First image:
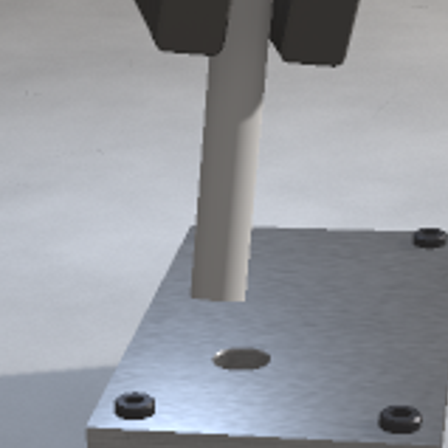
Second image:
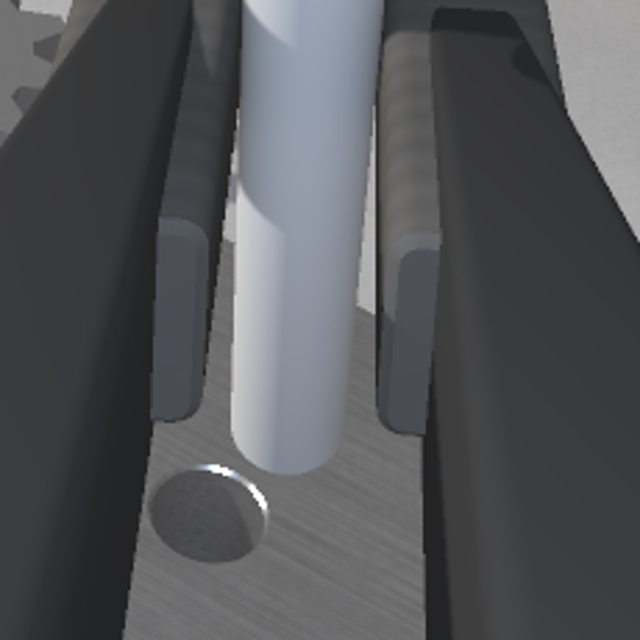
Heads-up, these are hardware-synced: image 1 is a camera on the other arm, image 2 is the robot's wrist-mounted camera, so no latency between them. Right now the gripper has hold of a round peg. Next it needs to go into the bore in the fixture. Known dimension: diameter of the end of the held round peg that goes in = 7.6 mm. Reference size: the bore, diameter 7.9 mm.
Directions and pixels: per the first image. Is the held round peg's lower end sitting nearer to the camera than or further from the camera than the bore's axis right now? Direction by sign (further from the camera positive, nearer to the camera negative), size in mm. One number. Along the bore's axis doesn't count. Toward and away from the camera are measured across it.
-1.2
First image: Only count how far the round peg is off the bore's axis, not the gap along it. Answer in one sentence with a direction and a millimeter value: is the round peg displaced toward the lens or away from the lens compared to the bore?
It is displaced 1.2 mm toward the lens.
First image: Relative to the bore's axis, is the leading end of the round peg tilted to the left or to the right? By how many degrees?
left, 5°
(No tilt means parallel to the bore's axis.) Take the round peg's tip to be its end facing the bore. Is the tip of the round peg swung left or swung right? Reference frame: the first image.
It's swung left.
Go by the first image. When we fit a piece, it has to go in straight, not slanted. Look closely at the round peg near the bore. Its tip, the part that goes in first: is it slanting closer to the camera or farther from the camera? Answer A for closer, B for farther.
A
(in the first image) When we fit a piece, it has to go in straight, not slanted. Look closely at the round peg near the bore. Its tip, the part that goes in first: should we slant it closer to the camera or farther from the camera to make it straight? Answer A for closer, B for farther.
B
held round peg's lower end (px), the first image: x=217, y=298
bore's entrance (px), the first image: x=241, y=359
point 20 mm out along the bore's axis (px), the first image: x=242, y=215
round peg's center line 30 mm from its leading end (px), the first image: x=238, y=58
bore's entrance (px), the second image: x=208, y=512
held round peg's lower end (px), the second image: x=288, y=421
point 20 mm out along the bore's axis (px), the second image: x=267, y=292
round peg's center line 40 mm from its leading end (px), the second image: x=312, y=20
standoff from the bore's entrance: 9.2 mm
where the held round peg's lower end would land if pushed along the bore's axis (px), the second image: x=260, y=518
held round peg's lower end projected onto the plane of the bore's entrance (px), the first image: x=217, y=362
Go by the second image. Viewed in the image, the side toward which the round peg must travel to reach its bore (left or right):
Left
